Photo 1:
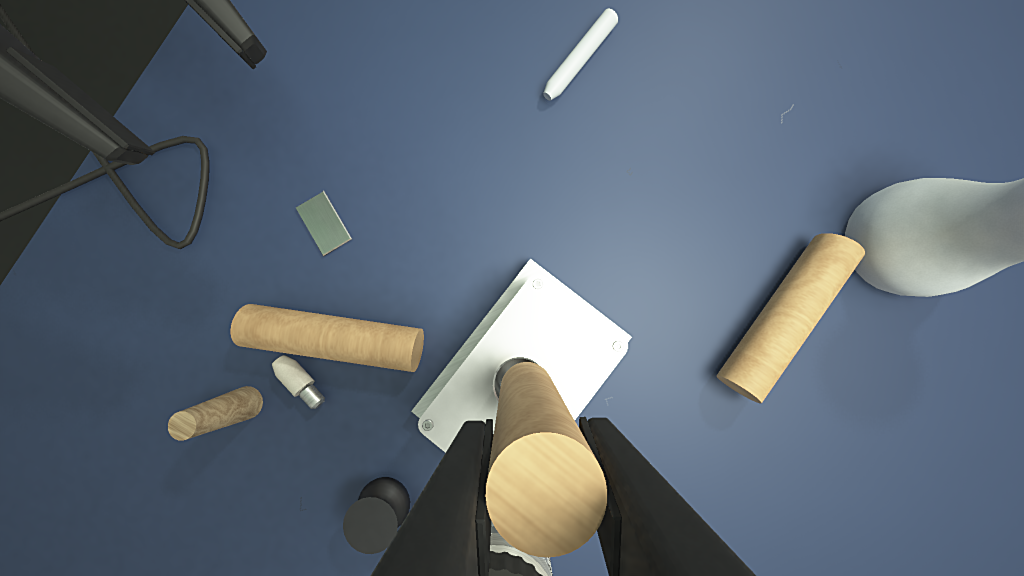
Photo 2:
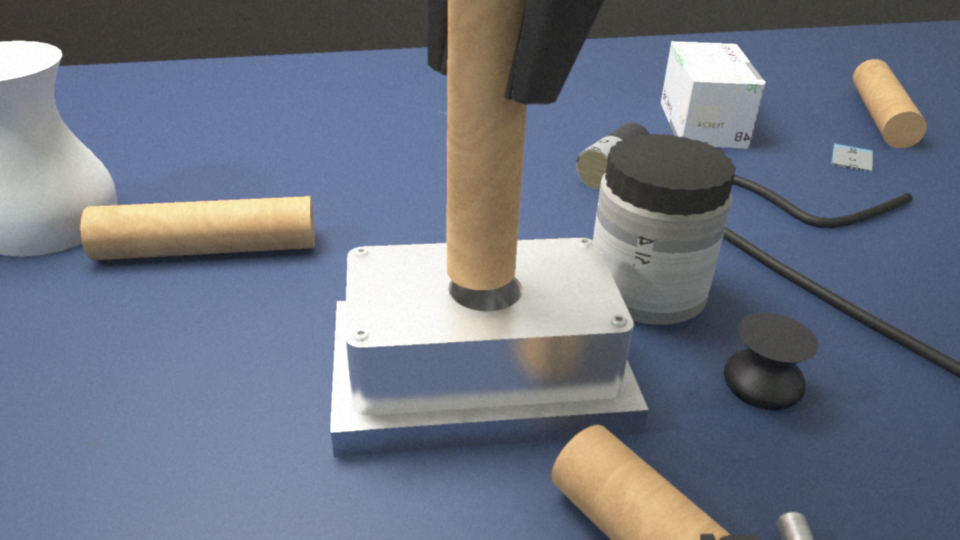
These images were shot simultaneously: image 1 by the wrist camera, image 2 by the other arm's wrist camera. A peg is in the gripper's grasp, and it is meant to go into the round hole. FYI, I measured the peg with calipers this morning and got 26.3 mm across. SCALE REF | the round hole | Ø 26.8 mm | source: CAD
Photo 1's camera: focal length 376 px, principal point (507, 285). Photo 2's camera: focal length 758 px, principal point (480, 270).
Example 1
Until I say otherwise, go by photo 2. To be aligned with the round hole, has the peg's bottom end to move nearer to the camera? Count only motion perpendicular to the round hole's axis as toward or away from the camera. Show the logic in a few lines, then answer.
Tip at (480, 269), round hole at (485, 288)
Gap along the axis ≈ 6.8 mm
Pushed straight in, it lands at (480, 284)
Its miss has a component of 3.9 px further from the camera
Scale that way ≈ 1.53 px/mm
Offset = 3.9 / 1.53 = 2.5 mm
Final answer: Yes
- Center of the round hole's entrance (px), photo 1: (520, 384)
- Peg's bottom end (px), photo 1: (526, 388)
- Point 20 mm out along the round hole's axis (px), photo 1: (521, 393)
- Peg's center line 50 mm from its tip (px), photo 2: (485, 149)
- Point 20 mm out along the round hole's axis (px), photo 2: (487, 244)
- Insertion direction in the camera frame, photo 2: [-0.03, 0.82, 0.57]
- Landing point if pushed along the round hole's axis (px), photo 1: (526, 385)
